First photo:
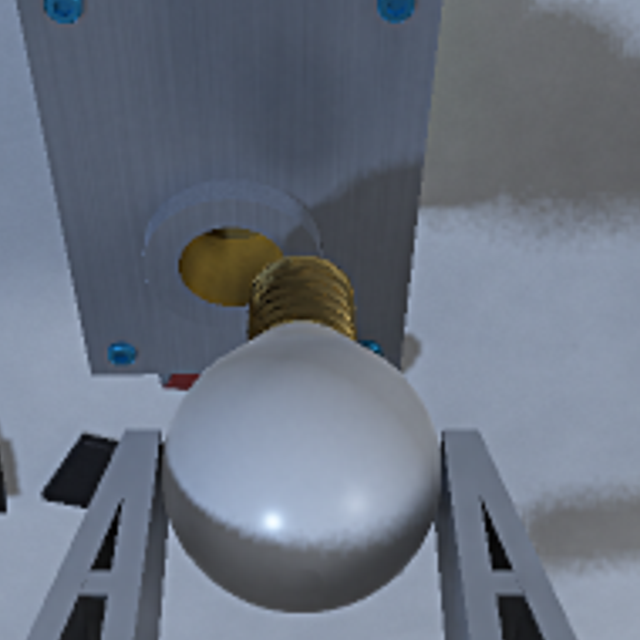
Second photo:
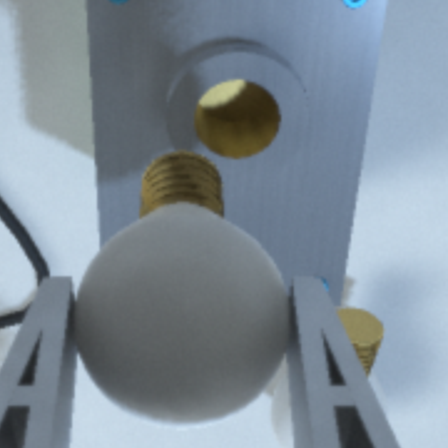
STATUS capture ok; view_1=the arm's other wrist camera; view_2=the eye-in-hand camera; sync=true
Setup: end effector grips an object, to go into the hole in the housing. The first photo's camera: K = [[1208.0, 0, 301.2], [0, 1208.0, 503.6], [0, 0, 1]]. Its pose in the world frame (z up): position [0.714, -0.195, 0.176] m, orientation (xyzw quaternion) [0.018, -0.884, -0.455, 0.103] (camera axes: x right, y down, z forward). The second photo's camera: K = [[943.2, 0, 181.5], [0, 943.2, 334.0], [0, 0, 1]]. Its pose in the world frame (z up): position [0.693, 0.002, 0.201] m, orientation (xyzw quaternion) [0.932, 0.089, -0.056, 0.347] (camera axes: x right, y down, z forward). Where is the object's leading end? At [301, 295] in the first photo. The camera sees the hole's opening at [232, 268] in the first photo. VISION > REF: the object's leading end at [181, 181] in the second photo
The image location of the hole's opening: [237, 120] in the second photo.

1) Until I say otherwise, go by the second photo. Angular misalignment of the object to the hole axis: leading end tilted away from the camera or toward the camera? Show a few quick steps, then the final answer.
Leading end at [181, 181]
30 mm back along its center line: [182, 309]
If it were straight, that would be at [177, 289]
The difference has a component of 20.7 px away from the camera
At about 5.35 px/mm, that's 20.7 / 5.35 = 3.9 mm
Its rear end leans asin(3.9 / 30) = 7° that way, so its leading end points toward the camera
=> Toward

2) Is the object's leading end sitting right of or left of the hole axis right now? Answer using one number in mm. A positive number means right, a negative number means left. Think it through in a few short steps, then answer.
Leading end at [181, 181], hole at [237, 120]
Gap along the axis ≈ 11.2 mm
Pushed straight in, it lands at [183, 149]
Its miss has a component of 54.3 px left
Scale that way ≈ 5.66 px/mm
Offset = 54.3 / 5.66 = 9.6 mm
=> -9.6

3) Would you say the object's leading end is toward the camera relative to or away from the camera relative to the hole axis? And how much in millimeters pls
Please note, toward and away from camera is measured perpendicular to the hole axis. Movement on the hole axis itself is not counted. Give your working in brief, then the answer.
The second photo: leading end at [181, 181], hole at [237, 120]
The first photo: leading end at [301, 295], hole at [232, 268]
Let g be the gap along the axis, d the offset away from the second photo's camera, and s the offset to the right in the second photo
s ≈ -9.6 mm
In the second photo it looks 9.5 mm out along the axis: 0.46 g + 0.88 d + 0.05 s = 9.5
In the first photo it looks 3.2 mm out along the axis: 0.69 g - 0.72 d + 0.06 s = 3.2
Solving: g = 11.2 mm, d = 5.5 mm
=> Away, 5.5 mm
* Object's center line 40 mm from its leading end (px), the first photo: [301, 524]
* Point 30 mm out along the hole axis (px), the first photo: [229, 436]
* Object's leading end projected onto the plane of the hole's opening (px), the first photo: [300, 236]
